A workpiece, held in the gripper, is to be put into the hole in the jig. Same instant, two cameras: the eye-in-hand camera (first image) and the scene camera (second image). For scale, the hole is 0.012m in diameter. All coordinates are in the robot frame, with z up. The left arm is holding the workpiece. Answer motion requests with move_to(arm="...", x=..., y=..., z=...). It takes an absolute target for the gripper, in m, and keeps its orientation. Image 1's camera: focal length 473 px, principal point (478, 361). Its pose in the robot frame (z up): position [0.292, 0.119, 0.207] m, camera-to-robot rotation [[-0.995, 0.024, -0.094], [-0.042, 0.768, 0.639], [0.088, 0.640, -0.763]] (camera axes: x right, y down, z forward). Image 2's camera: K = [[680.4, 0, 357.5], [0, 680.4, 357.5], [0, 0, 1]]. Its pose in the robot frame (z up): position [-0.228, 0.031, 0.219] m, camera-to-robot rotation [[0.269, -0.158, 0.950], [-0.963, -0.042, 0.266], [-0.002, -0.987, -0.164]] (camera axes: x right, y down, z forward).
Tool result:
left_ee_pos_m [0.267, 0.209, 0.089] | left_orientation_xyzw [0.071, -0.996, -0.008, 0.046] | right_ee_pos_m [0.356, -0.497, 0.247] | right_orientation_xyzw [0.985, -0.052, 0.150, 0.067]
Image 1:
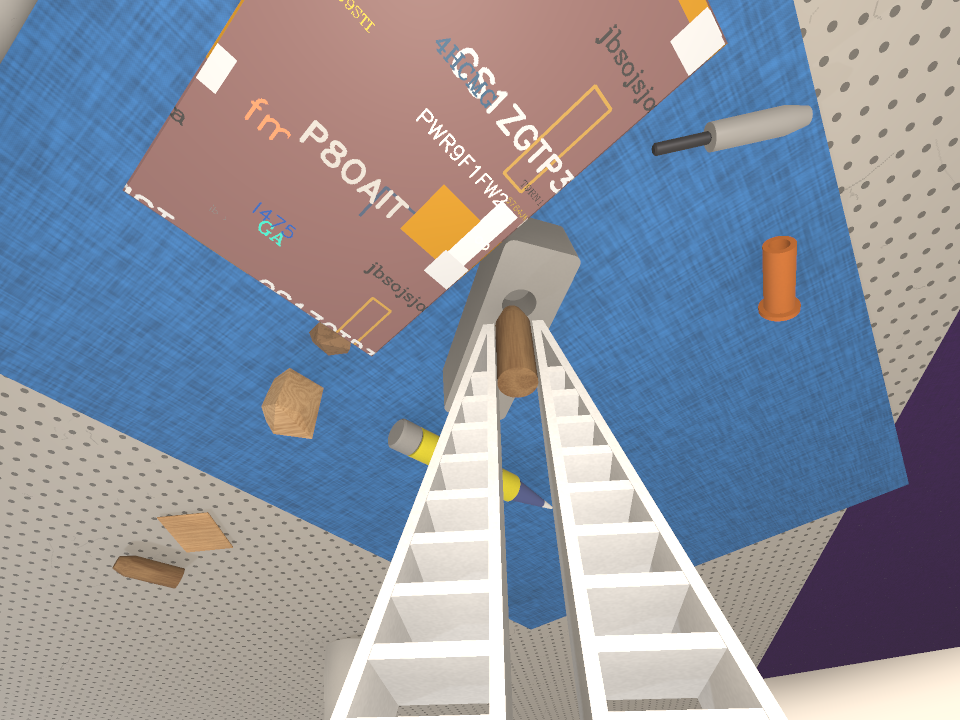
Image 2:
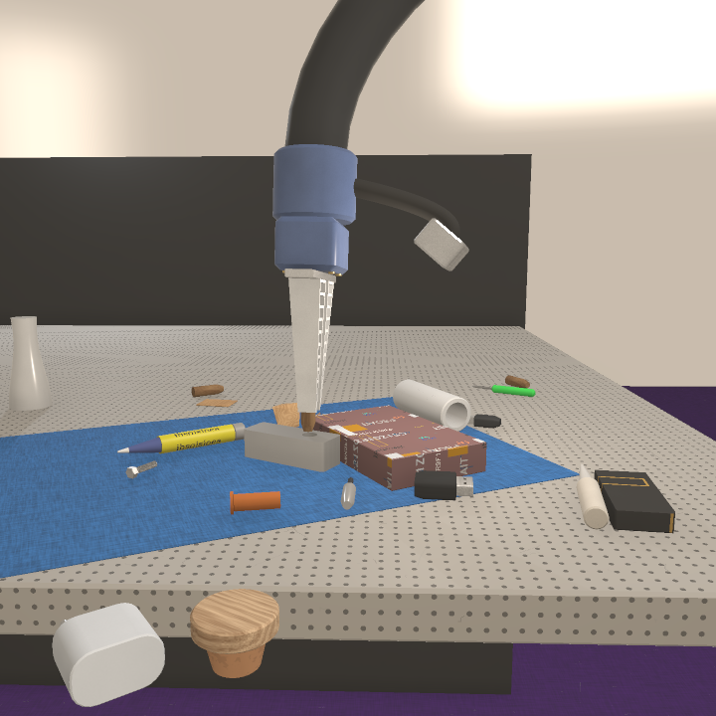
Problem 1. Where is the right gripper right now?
[0.356, -0.497, 0.247]

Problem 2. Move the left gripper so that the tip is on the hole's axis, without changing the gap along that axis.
move_to(arm="left", x=0.264, y=0.207, z=0.089)
